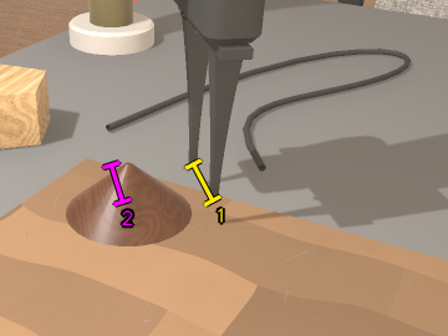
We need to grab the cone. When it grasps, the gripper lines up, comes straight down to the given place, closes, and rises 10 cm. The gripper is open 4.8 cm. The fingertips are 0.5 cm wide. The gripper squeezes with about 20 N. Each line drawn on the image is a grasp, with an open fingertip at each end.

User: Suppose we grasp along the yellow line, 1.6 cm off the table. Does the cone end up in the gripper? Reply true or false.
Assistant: false
